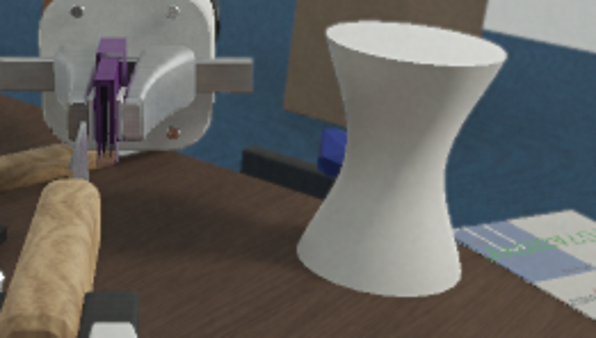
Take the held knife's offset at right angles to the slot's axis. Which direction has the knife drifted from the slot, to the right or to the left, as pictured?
It has drifted to the left.

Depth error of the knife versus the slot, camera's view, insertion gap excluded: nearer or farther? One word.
farther
